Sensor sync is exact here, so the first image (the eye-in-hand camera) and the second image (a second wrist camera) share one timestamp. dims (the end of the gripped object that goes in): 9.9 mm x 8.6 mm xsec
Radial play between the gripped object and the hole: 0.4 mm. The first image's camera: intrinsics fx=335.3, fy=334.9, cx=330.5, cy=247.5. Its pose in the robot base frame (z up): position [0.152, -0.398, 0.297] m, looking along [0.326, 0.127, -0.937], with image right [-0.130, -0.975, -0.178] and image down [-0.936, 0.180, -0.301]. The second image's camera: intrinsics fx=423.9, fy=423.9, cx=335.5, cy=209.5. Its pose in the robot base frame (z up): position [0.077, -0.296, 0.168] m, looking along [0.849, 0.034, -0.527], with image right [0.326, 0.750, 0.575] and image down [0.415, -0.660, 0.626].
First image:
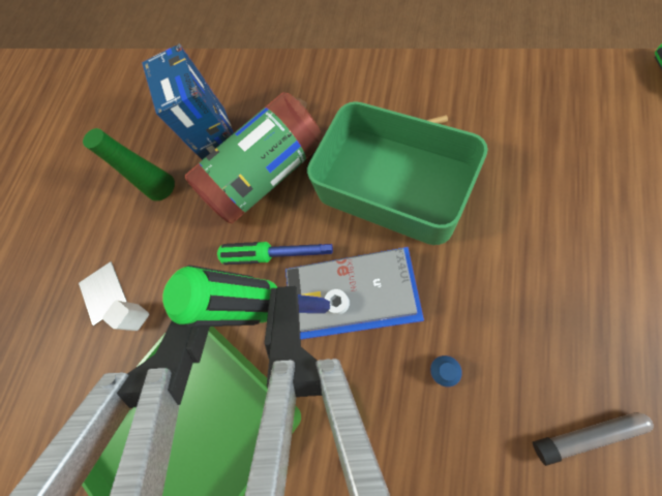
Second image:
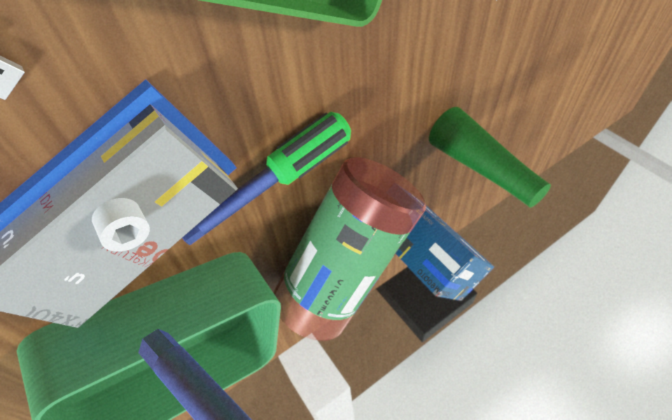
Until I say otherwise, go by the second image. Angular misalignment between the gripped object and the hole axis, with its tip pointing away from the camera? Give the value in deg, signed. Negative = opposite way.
11
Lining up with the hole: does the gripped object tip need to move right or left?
Right
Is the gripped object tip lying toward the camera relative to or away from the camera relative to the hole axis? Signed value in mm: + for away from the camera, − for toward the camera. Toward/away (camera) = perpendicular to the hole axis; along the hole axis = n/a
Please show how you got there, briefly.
The second image: tip at [152, 341], hole at [125, 234]
The first image: tip at [324, 305], hole at [335, 300]
Let g be the gap along the axis, d the offset away from the second image's camera, and s the offset to the right in the second image
s ≈ -6.3 mm
In the second image it looks 33.4 mm out along the axis: 0.72 g + 0.69 d + 0.02 s = 33.4
In the first image it looks 6.9 mm across the axis (down is positive): -0.93 d + 0.37 s = 6.9
Solving: g = 56.1 mm, d = -9.9 mm
Answer: -9.9
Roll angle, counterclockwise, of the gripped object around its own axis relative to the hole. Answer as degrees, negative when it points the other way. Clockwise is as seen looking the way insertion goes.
-4
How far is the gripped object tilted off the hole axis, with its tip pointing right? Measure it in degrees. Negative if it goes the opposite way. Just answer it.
-12
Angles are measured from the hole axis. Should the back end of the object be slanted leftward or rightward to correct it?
It should be slanted leftward.
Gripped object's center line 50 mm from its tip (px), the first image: [278, 302]
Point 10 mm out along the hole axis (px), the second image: [133, 251]
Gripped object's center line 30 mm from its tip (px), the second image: [209, 404]
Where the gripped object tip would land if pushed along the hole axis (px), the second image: [101, 224]
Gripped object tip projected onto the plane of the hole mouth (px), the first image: [338, 315]
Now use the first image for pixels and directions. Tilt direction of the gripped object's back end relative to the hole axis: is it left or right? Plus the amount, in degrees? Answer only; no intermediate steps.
Left, 15 degrees
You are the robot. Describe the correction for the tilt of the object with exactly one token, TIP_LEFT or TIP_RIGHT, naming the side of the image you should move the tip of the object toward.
TIP_LEFT
